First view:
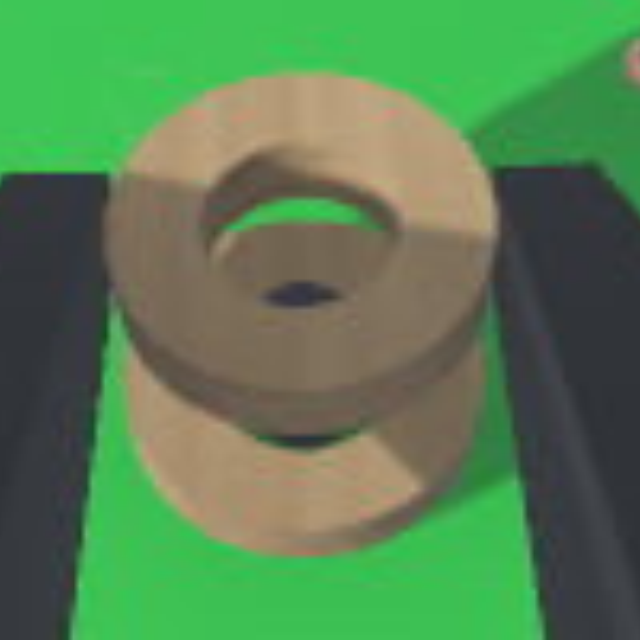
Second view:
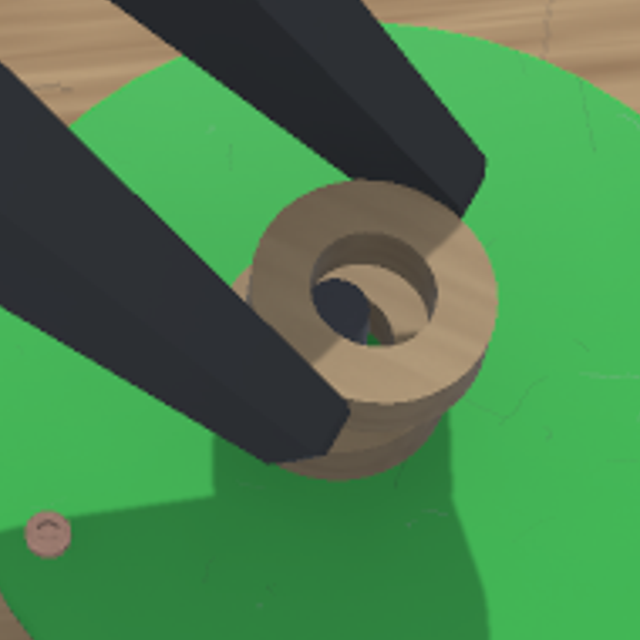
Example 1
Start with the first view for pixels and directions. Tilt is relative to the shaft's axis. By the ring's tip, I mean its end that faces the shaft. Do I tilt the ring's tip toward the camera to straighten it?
No.

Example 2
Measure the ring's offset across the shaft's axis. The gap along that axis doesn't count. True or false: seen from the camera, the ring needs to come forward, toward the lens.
True

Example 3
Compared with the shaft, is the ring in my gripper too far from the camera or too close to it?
It's too far from the camera.

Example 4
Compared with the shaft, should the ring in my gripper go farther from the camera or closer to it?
It should go closer to the camera.
